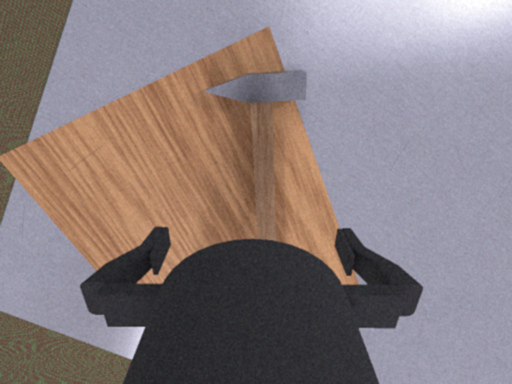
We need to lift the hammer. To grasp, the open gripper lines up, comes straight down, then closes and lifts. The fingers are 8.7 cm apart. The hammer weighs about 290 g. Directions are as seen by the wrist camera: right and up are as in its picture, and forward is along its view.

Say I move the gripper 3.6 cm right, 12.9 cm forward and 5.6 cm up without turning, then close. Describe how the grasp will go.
It swings in the fingers, since they grip too far from its center of mass.
